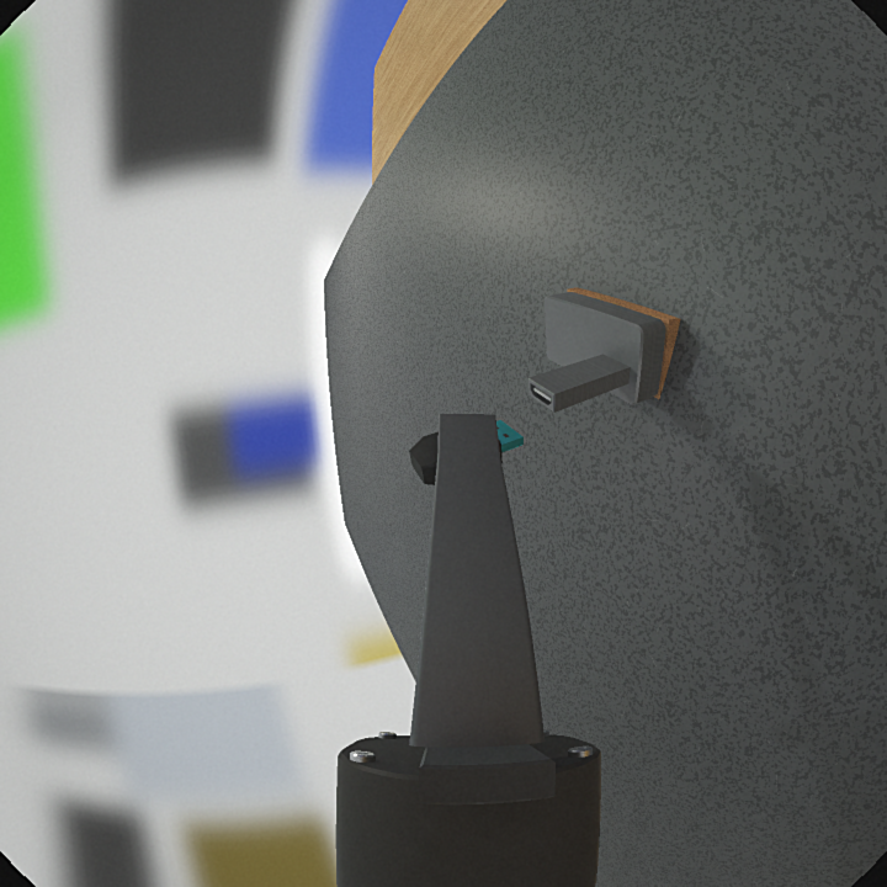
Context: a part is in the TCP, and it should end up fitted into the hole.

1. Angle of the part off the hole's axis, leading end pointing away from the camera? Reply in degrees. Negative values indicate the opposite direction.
+2
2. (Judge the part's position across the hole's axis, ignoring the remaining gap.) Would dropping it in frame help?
No
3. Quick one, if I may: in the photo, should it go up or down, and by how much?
Up, 9.6 mm
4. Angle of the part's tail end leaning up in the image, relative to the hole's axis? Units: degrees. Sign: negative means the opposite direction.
+2
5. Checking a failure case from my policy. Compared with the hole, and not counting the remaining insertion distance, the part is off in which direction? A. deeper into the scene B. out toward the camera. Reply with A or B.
B
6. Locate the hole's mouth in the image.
x=540, y=394
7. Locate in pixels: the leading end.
x=512, y=433
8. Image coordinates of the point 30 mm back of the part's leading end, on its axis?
x=427, y=463
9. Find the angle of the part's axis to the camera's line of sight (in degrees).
64°
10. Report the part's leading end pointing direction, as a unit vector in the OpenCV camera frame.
[0.91, -0.30, 0.27]
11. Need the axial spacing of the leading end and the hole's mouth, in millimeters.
26.3 mm
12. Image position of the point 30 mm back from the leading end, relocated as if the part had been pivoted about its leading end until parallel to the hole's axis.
x=428, y=466
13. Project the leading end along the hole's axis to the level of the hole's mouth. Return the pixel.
x=573, y=409
